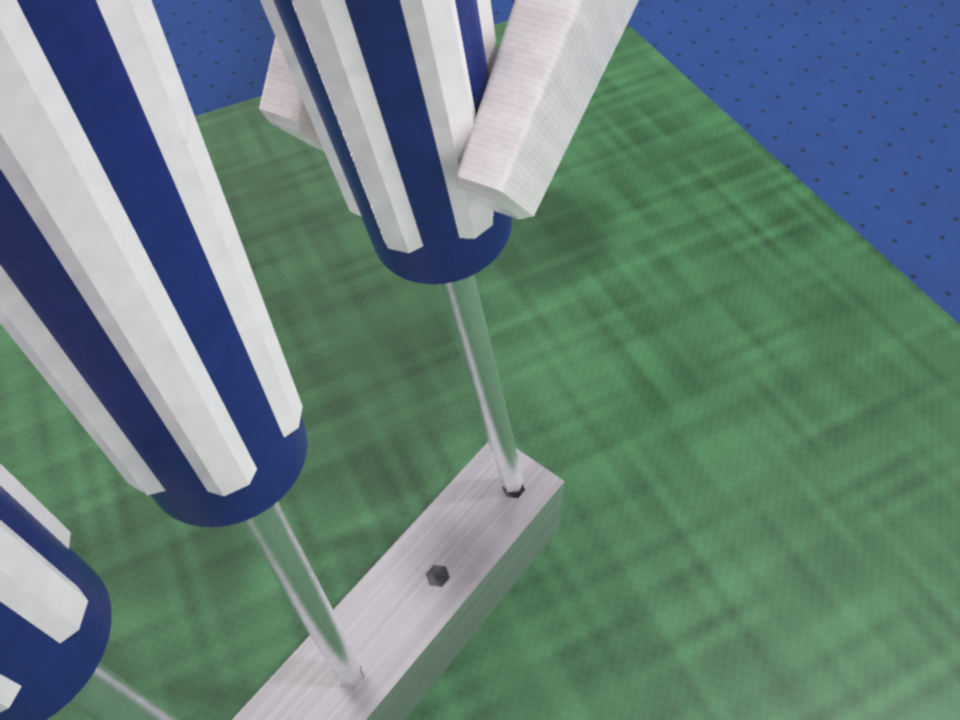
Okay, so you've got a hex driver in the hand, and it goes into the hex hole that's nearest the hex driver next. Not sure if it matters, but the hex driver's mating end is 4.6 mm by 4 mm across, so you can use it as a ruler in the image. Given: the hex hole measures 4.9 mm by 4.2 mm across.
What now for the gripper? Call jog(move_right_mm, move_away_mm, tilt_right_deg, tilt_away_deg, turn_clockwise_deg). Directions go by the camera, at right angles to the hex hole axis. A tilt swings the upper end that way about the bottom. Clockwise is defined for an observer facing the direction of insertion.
jog(0.2, -0.5, 6, 8, 11)

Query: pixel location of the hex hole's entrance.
[513, 488]

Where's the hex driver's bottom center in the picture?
[512, 482]

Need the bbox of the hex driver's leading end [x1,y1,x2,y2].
[502, 473, 523, 492]

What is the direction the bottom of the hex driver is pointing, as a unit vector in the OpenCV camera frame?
[0.13, 0.47, 0.87]

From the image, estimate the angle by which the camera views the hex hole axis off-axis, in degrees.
27°

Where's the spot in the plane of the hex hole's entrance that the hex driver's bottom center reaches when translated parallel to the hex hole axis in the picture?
[512, 486]
